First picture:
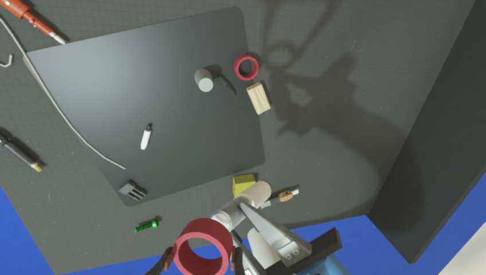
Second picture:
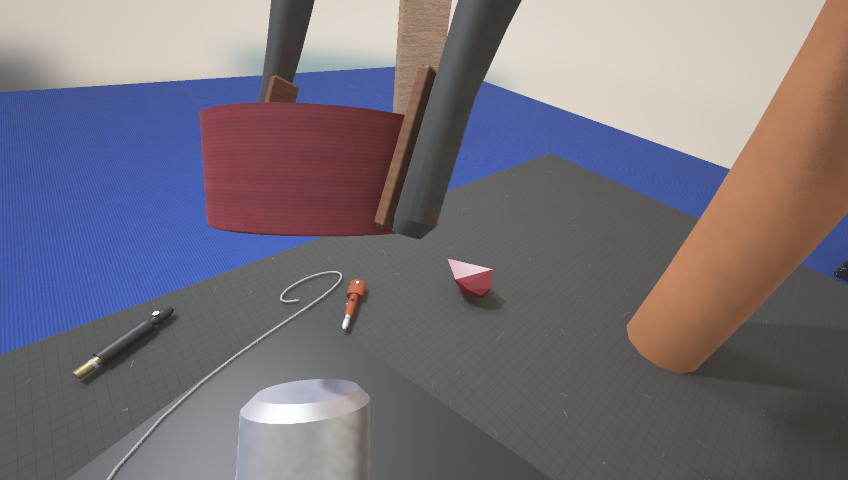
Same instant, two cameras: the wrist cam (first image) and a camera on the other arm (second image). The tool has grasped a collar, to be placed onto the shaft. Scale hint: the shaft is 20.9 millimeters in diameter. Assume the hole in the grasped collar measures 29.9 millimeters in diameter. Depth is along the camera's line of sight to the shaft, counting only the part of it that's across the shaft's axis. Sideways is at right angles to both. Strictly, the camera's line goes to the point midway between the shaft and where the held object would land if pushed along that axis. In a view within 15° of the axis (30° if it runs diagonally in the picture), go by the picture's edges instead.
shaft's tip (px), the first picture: (219, 223)
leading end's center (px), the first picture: (207, 241)
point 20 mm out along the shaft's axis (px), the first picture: (207, 233)
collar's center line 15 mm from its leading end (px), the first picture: (200, 257)
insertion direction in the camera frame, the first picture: [0.39, -0.01, 0.92]
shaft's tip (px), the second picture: (308, 389)
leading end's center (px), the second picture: (332, 221)
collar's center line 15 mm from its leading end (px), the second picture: (331, 132)
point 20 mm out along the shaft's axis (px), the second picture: (312, 273)
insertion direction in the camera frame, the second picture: [0.02, 0.99, -0.17]
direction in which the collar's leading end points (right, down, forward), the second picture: [-0.03, 0.99, 0.15]
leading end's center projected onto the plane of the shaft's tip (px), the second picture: (328, 395)
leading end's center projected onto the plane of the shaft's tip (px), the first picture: (226, 225)
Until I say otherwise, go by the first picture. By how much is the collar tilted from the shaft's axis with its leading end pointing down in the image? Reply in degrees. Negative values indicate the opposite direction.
-18
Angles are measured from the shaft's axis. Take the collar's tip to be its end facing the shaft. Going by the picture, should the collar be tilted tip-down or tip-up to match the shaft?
tip-down
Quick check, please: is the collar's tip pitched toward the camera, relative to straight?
No
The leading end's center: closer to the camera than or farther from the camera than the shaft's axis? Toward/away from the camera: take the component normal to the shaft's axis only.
closer
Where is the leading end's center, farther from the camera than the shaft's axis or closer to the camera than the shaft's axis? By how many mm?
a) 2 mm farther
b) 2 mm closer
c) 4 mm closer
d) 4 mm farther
c
